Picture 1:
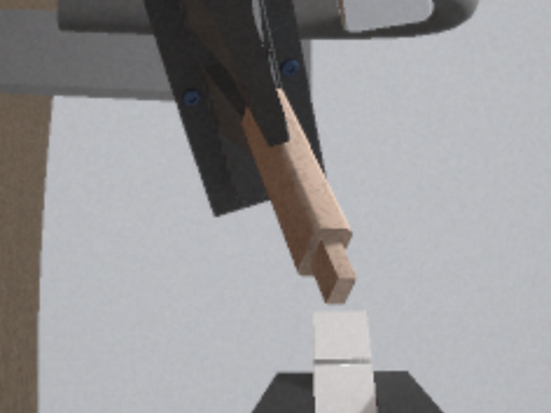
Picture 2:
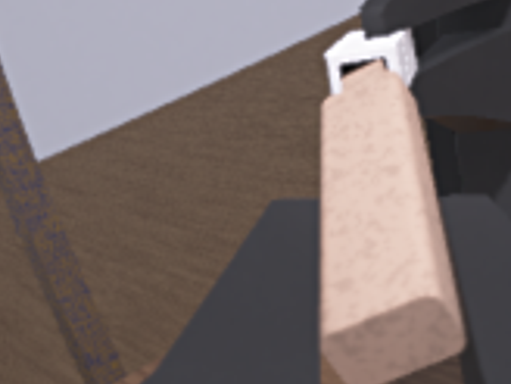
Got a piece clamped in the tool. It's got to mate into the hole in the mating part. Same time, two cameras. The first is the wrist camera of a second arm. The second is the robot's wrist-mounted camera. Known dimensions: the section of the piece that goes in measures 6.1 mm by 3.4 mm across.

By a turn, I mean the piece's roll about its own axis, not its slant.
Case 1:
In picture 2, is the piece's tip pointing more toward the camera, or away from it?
away
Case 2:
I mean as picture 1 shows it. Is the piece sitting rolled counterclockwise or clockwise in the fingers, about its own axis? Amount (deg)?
clockwise, 28°
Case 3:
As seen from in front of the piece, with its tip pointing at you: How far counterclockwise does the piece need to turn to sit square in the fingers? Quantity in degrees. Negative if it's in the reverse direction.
28
